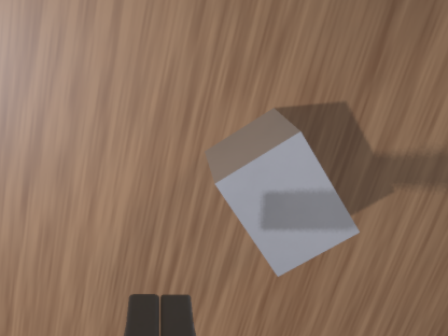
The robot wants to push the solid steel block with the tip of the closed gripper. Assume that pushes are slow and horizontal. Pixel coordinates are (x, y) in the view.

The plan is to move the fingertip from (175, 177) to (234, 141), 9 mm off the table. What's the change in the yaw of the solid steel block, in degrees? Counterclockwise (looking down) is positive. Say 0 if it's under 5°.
-36
